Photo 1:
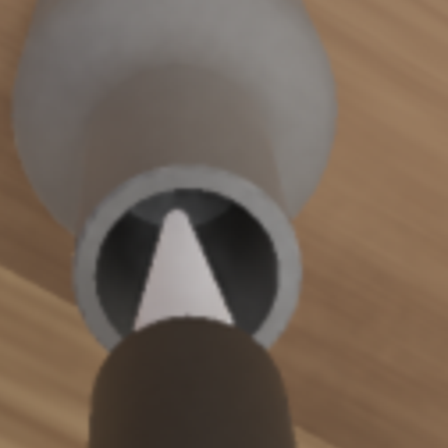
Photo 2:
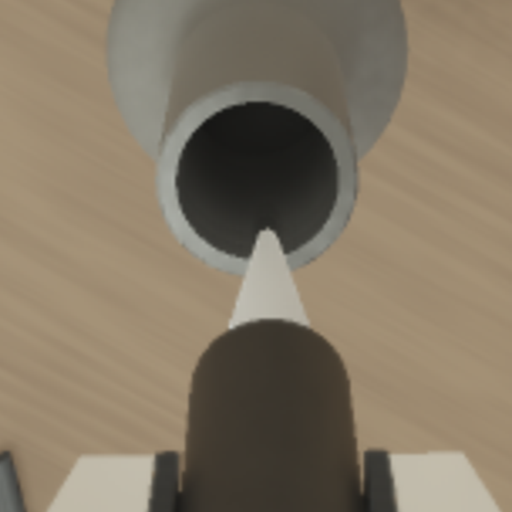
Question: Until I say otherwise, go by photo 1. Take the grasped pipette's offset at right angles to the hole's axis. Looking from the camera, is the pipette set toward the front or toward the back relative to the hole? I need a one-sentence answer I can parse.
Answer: It is set toward the front.
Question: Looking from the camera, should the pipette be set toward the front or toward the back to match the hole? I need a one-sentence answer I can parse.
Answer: It should be set toward the back.
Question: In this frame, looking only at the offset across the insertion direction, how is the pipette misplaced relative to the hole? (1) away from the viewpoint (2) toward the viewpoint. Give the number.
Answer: 2
